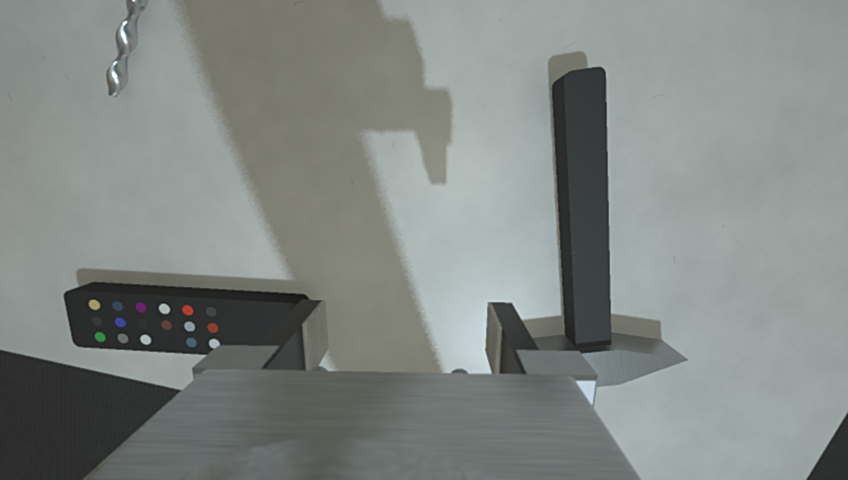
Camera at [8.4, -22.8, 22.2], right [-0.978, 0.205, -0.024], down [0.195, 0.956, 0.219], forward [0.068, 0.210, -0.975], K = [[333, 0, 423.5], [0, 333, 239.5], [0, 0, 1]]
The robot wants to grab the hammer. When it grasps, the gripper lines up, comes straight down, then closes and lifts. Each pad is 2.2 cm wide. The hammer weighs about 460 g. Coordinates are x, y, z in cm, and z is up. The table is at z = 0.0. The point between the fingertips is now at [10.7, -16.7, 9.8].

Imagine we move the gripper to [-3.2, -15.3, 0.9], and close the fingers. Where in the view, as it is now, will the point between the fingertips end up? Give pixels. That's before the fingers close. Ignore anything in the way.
[630, 243]

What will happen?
A finger hits the hammer on the way in.

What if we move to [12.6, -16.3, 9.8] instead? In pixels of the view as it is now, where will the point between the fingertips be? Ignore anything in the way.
[364, 342]

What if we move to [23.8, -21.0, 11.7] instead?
[14, 307]

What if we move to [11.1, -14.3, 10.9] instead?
[409, 395]

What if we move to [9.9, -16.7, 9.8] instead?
[427, 321]
